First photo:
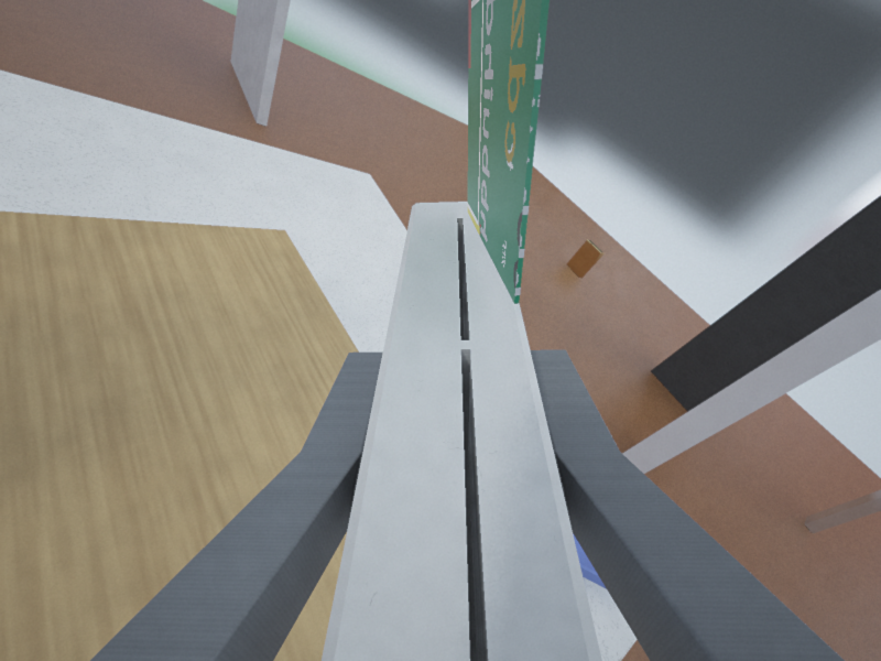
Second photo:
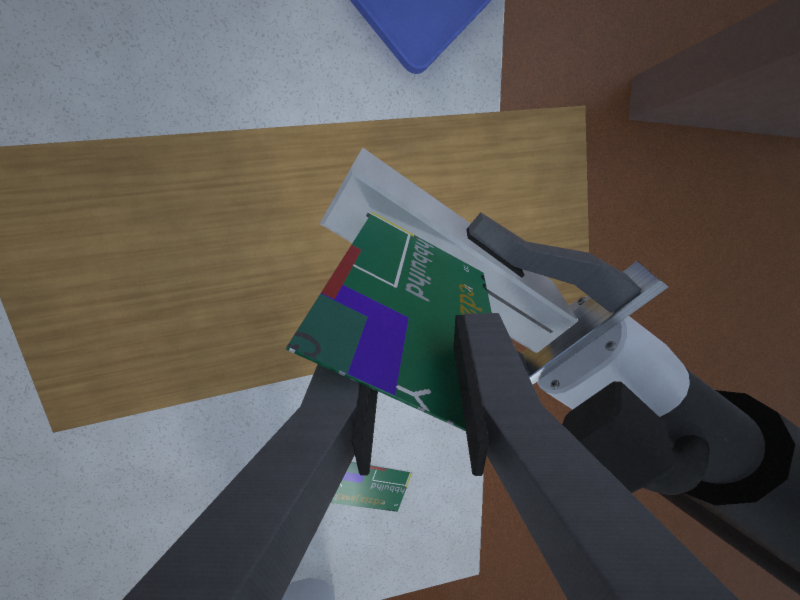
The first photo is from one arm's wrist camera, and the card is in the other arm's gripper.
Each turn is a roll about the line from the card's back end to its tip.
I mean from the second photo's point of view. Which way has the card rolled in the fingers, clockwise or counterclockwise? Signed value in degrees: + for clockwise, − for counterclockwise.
+30

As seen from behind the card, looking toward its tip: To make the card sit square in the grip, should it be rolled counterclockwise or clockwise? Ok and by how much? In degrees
Counterclockwise, 30°

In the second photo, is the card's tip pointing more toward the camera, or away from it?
Away

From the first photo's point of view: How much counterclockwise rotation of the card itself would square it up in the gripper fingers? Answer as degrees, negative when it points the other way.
+30

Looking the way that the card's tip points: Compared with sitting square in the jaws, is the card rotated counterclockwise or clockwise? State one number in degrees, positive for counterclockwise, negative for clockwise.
-30
